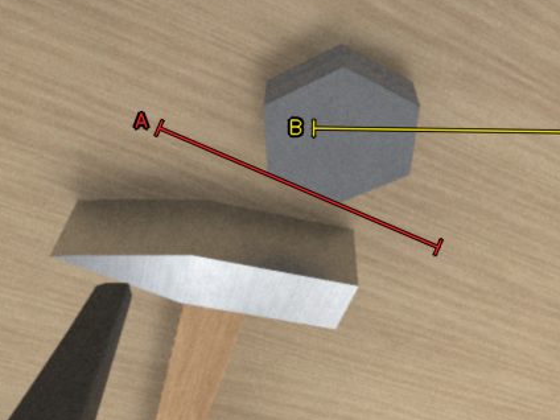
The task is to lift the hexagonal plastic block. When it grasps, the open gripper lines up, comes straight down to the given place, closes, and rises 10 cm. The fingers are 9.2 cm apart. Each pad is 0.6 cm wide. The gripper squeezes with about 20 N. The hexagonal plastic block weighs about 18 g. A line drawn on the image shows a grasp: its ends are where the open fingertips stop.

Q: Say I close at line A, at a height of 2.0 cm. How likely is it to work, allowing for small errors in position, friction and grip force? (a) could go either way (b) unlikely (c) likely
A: b
